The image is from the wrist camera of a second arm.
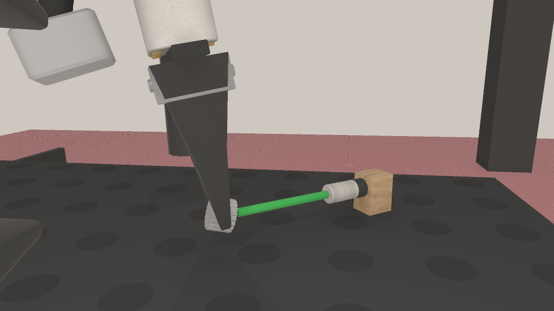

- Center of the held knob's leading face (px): (232, 216)
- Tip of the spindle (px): (237, 212)
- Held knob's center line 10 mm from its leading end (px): (215, 213)
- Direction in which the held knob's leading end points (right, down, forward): [0.91, 0.21, 0.36]
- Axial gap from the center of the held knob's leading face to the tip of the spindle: 3 mm
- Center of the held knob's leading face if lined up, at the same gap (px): (231, 213)
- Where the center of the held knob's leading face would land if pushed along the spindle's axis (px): (237, 214)

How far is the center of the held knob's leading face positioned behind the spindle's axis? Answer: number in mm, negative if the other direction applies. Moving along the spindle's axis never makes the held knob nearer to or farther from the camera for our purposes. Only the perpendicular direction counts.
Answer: 0

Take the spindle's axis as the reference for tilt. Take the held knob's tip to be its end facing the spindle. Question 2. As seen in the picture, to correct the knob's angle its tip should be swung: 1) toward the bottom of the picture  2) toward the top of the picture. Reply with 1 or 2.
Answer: 2

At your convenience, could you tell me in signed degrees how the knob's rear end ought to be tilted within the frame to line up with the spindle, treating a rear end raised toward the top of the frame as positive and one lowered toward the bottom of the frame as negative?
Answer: -20°

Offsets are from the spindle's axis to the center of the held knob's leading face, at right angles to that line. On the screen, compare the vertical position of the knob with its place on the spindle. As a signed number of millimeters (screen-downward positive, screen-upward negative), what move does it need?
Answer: -1 mm
